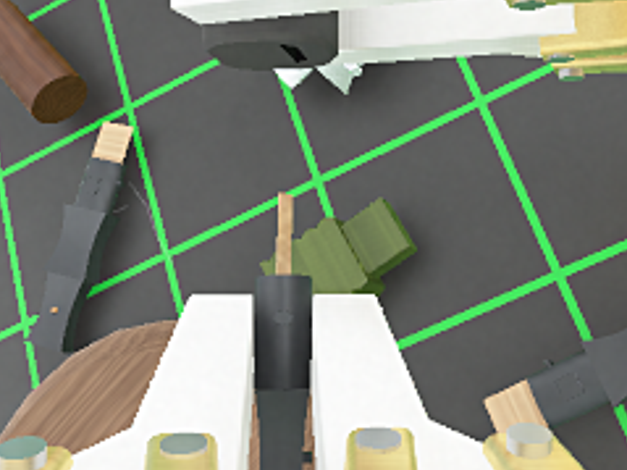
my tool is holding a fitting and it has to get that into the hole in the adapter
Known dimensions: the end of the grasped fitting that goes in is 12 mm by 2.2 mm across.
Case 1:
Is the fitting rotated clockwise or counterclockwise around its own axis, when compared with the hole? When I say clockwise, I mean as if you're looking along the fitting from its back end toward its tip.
Clockwise

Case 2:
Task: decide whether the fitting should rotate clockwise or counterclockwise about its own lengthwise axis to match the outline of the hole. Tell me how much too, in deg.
Counterclockwise, 13 degrees

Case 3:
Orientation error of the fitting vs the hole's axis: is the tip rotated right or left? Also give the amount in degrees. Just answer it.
0 degrees

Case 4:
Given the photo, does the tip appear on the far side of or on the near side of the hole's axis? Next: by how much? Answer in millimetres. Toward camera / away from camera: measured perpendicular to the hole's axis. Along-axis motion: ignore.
Near side, 2.5 mm

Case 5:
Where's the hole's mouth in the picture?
(295, 53)

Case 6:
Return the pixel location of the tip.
(285, 198)

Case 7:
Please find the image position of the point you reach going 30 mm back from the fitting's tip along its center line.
(282, 398)

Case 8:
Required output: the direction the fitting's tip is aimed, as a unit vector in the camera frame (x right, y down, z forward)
[-0.01, -0.96, 0.27]

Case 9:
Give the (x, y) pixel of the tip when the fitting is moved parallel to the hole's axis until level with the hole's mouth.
(286, 49)

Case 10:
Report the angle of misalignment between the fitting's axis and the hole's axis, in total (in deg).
4 degrees
